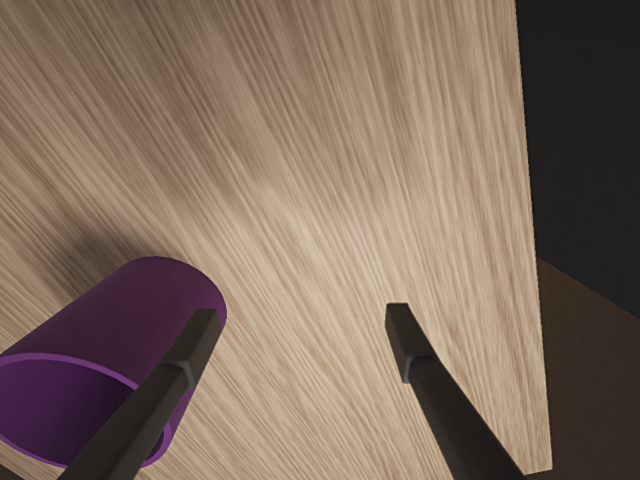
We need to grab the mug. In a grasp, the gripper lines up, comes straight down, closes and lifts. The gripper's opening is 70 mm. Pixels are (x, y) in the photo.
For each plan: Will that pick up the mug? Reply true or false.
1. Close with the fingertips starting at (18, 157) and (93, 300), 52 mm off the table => false
